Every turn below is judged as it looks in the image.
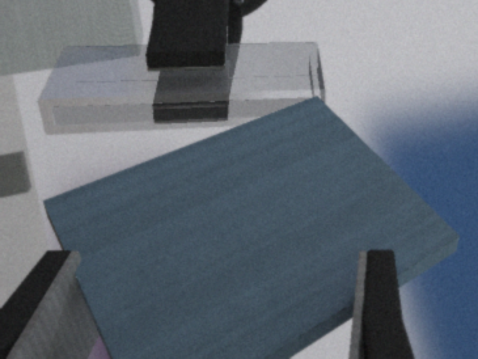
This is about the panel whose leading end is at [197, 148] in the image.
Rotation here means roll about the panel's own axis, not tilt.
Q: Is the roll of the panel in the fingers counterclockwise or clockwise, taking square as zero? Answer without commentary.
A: clockwise
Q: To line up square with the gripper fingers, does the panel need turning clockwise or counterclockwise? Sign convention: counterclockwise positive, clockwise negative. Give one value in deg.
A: 9
